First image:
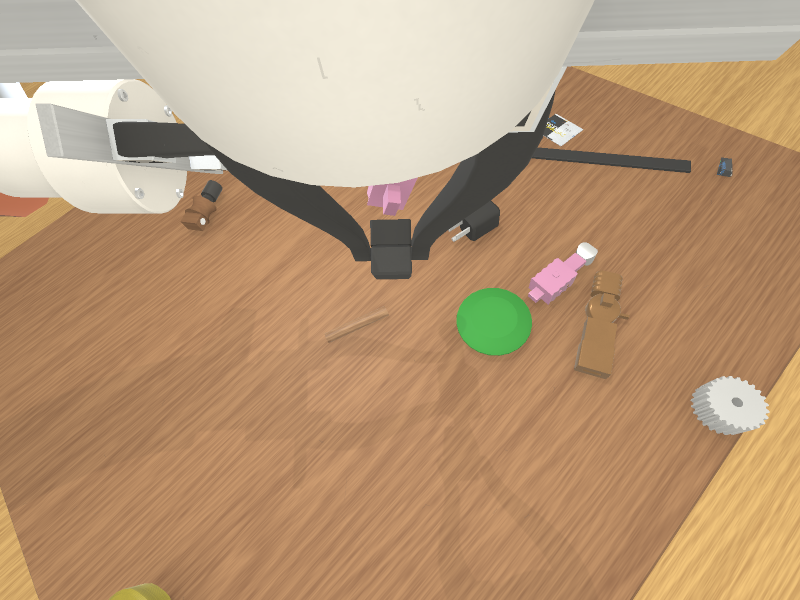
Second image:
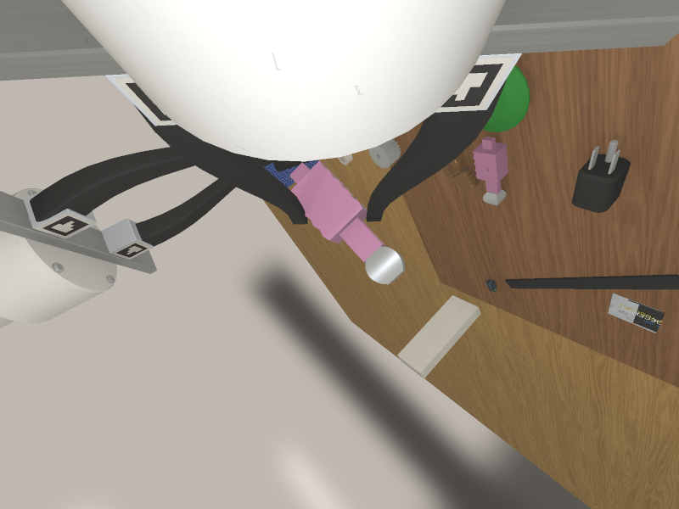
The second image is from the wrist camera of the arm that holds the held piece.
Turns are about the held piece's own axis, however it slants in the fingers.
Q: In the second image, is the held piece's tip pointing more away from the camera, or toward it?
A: Away
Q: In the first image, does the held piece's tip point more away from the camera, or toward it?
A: Toward
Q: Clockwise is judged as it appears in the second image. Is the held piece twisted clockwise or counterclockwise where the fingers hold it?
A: Counterclockwise
